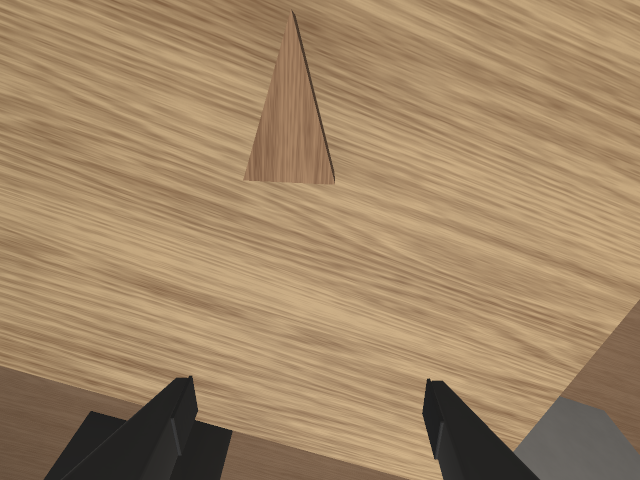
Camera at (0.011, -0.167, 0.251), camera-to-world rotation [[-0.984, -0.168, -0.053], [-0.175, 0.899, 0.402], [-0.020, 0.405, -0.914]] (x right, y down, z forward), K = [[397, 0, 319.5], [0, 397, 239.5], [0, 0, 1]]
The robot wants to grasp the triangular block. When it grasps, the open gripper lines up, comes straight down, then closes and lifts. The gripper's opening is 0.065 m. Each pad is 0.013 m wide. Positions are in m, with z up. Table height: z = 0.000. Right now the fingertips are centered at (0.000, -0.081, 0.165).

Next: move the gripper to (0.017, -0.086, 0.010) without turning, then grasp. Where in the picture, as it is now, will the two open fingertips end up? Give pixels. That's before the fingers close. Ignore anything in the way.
(245, 198) and (347, 198)

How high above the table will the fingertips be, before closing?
0.010 m

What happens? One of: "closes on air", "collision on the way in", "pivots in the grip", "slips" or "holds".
closes on air

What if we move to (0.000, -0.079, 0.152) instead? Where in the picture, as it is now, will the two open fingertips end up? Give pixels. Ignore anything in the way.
(208, 366) and (413, 368)

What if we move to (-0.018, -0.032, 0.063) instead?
(277, 326) and (391, 327)

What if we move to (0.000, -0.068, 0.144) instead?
(212, 373) and (399, 375)

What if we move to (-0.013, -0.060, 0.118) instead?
(261, 350) and (417, 352)

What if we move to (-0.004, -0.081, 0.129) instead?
(239, 319) and (415, 321)

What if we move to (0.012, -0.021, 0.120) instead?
(194, 412) and (339, 414)

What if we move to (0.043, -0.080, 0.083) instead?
(159, 248) and (297, 249)
